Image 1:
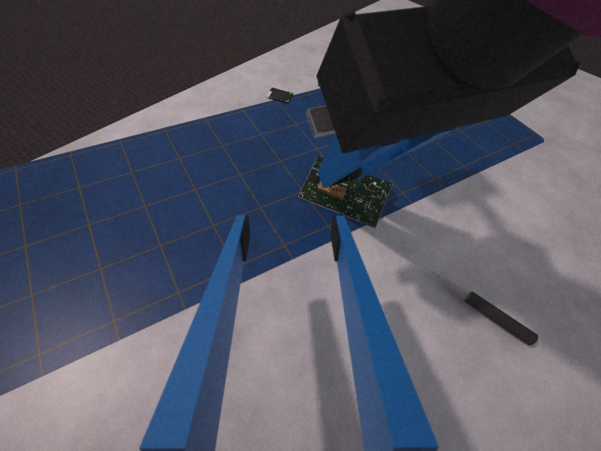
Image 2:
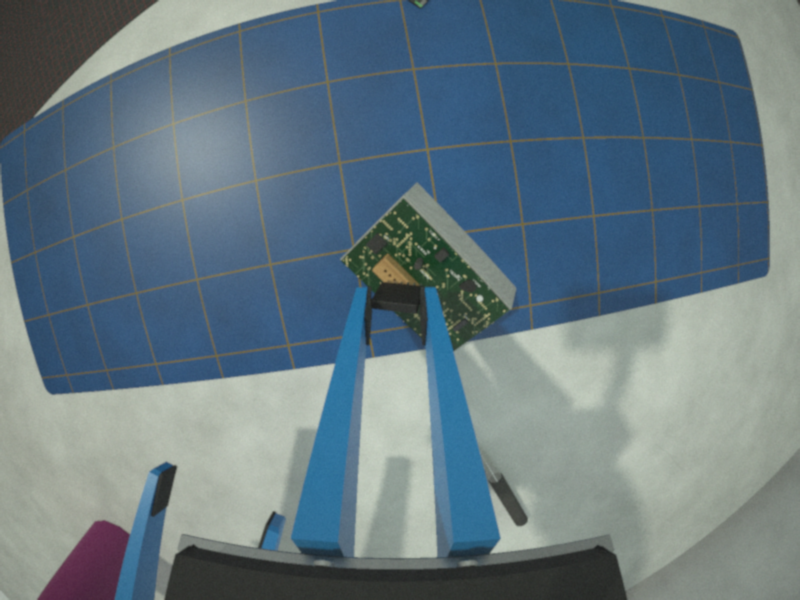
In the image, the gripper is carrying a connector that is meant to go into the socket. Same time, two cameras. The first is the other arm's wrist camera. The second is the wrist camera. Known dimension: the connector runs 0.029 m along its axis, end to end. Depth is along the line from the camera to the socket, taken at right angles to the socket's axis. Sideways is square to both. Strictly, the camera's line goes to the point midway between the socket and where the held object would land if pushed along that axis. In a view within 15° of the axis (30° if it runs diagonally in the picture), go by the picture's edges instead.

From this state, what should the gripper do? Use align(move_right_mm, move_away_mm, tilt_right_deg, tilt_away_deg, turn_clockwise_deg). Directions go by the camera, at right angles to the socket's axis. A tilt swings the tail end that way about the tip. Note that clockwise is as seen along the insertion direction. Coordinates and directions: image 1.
align(-3.4, -3.4, 0, 0, 43)
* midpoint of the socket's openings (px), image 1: (332, 188)
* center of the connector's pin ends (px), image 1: (336, 184)
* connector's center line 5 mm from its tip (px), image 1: (336, 182)
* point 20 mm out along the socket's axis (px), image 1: (333, 179)
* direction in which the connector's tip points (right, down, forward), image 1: [0.05, 0.29, 0.96]
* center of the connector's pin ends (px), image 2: (404, 282)
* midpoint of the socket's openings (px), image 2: (396, 282)
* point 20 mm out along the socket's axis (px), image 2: (388, 298)
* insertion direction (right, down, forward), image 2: [0.19, -0.43, 0.88]
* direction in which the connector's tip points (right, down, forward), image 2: [0.19, -0.43, 0.88]
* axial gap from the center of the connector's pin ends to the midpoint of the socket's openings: 0.2 cm
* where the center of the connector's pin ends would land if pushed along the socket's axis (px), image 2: (405, 281)
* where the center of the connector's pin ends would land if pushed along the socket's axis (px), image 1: (335, 185)
